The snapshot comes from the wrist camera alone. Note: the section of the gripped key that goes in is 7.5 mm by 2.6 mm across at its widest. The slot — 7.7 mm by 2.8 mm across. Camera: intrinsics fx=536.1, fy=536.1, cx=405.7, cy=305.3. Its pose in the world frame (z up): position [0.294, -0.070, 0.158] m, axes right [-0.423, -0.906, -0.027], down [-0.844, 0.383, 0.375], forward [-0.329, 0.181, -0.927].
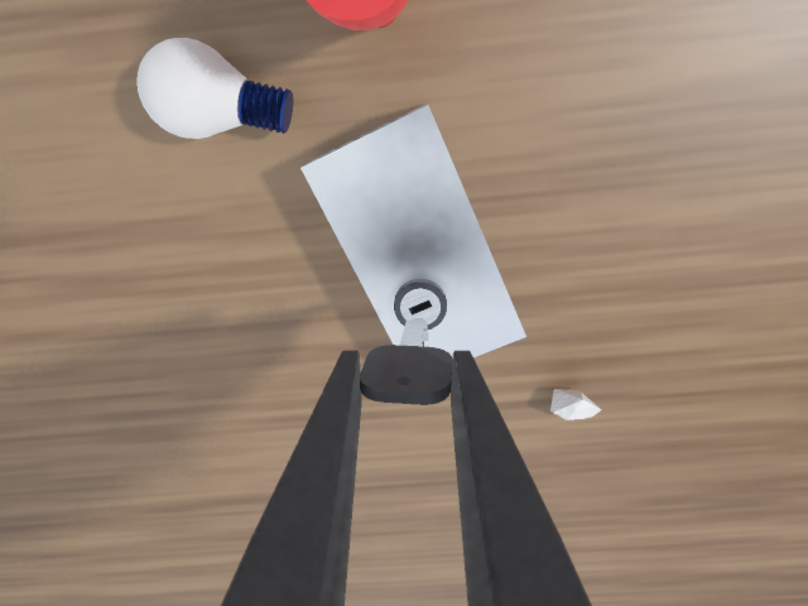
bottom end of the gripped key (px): (419, 321)
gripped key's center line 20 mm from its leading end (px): (412, 352)
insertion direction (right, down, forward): [0.03, -0.37, 0.93]
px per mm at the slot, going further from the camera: 2.8
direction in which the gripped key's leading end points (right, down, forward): [0.12, -0.40, 0.91]
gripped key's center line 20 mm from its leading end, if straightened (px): (419, 350)
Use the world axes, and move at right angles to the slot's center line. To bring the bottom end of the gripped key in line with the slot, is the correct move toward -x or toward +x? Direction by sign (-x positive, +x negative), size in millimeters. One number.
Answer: +0.8
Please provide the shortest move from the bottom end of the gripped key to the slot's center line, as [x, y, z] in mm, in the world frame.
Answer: [-0.8, 0.0, 0.0]
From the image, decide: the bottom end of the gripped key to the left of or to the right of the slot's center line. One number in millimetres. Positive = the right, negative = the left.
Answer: -0.4
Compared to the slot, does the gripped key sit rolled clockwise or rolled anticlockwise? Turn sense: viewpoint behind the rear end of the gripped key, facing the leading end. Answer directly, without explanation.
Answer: clockwise
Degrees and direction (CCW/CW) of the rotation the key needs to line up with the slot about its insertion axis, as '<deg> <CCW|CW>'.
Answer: 25 CCW
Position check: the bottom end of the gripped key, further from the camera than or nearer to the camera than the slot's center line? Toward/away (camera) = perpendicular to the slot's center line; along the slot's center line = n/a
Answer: nearer
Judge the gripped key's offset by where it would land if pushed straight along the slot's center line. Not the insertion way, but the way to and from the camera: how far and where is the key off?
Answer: 0.7 mm too close to the camera
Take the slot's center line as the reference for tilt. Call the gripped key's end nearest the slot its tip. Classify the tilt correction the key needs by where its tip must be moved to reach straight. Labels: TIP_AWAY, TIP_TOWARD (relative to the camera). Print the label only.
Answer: TIP_AWAY
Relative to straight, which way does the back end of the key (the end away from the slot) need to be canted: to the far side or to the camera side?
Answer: Camera side
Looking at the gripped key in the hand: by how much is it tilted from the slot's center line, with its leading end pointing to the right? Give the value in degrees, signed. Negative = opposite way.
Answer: +6
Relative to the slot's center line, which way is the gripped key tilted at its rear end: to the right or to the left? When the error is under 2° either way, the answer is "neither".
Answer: left
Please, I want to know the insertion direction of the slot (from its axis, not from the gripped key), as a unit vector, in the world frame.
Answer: [0.00, 0.00, -1.00]
